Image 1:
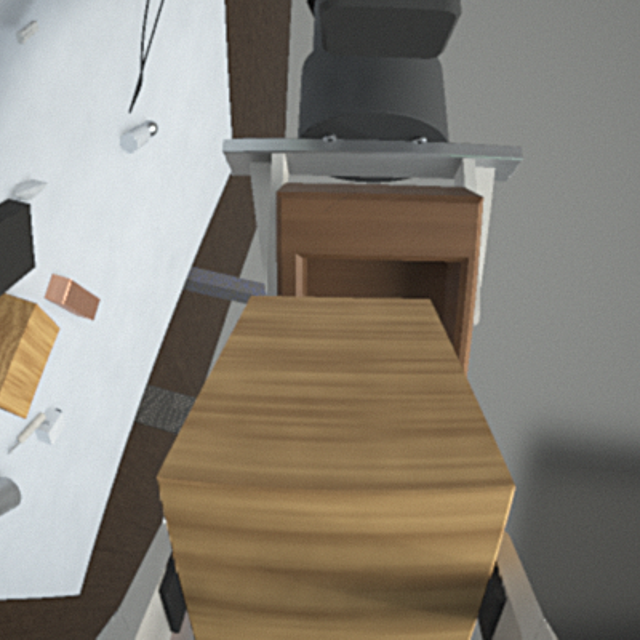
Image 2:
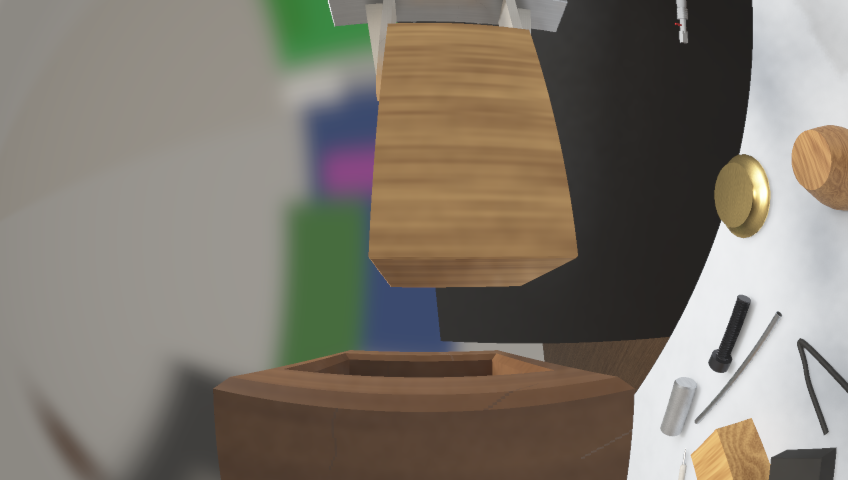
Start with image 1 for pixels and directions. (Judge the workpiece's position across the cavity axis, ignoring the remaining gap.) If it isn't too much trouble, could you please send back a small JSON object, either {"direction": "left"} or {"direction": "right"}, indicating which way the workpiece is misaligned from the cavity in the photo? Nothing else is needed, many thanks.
{"direction": "left"}

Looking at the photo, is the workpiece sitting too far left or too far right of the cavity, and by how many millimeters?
Too far left, 13 mm

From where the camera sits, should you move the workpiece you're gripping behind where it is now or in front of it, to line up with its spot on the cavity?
In front

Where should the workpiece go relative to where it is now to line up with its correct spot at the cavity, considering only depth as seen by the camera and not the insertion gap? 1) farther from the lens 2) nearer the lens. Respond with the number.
2
